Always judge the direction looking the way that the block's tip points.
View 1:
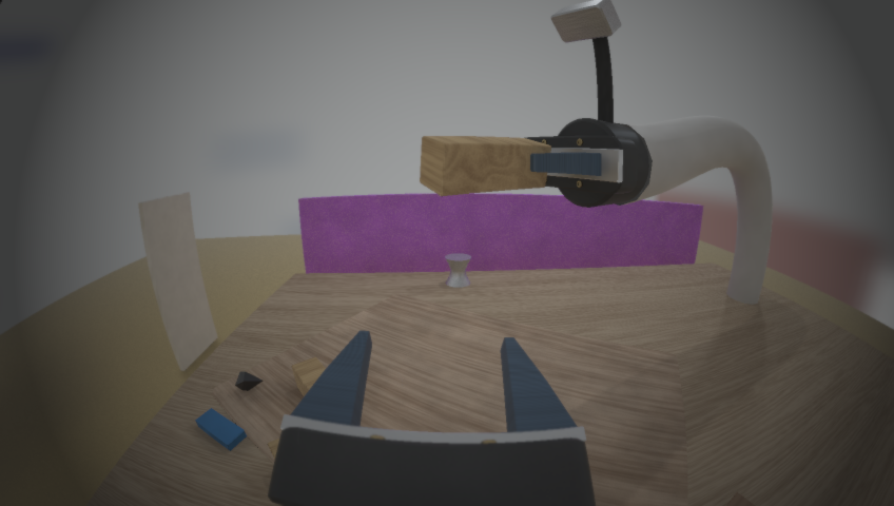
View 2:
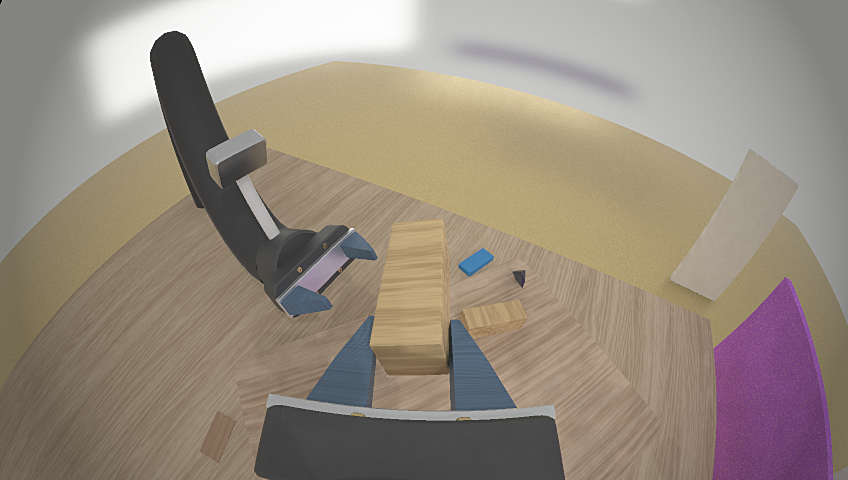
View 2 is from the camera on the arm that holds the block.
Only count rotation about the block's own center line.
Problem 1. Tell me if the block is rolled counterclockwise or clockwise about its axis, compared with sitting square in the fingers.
Counterclockwise

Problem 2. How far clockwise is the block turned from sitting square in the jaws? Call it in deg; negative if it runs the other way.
-13

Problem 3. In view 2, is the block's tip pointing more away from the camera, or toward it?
Away

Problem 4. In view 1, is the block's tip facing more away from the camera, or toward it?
Toward
